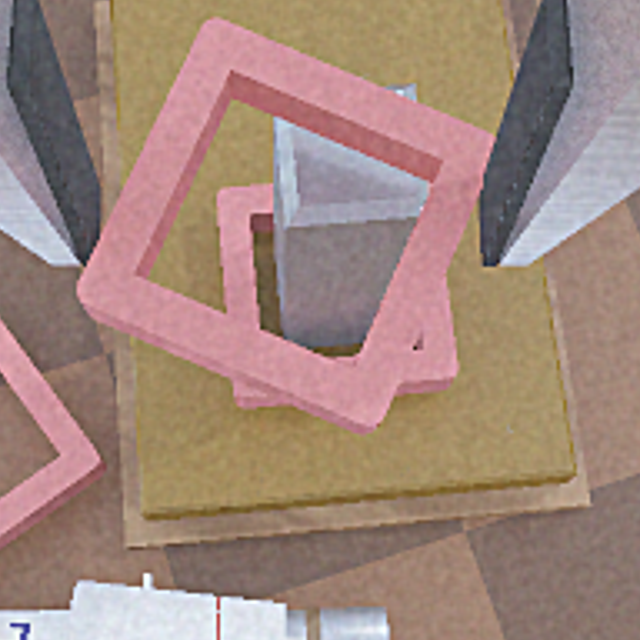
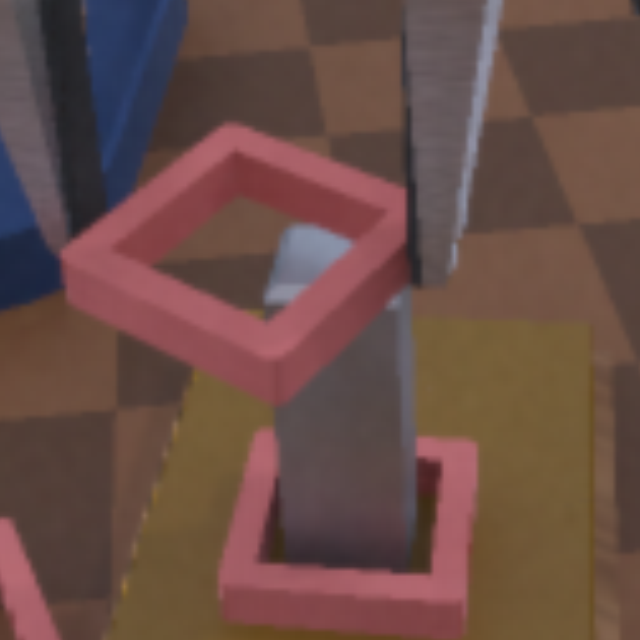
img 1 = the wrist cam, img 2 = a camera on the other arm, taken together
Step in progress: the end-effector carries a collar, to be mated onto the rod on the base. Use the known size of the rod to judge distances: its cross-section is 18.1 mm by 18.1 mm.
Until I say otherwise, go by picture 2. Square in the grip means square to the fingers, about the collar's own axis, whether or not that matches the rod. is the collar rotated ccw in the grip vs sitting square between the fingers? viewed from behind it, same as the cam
no
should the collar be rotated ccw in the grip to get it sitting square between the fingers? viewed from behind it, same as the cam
yes
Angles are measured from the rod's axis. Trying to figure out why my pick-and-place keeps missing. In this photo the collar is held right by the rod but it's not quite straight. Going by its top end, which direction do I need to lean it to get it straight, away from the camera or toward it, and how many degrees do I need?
Away from the camera, 6.0°
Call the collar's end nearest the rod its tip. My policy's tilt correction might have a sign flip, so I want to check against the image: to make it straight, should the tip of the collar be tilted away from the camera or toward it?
The tip should be tilted toward the camera.
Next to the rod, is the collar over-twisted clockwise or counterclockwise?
clockwise
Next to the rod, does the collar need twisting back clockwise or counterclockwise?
counterclockwise
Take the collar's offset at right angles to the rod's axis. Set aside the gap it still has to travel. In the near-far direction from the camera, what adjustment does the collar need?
Move it farther from the camera.
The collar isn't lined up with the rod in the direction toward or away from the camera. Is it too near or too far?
Too near
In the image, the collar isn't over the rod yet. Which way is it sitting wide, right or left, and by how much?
Left, 11 mm
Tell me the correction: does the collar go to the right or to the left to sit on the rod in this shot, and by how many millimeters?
To the right, 11 millimeters
